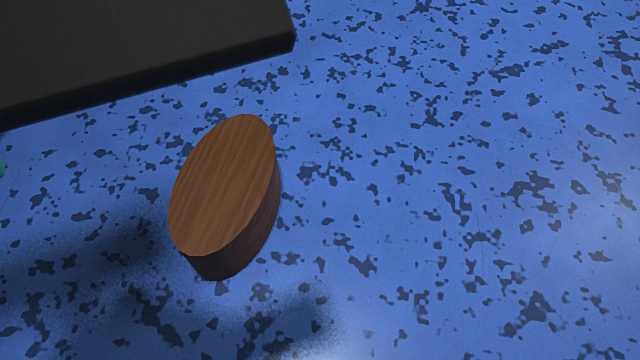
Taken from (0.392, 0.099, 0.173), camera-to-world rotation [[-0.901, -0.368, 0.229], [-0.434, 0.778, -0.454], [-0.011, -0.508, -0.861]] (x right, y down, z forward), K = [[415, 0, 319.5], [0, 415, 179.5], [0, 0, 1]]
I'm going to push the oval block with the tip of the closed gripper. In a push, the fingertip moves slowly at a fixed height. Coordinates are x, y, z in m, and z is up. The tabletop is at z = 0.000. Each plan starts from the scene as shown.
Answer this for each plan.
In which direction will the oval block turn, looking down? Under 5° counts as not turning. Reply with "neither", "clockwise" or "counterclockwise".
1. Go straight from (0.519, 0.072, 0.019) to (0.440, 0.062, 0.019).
counterclockwise
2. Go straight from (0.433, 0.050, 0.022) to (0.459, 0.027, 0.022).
counterclockwise
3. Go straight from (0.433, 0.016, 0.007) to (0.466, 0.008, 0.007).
counterclockwise
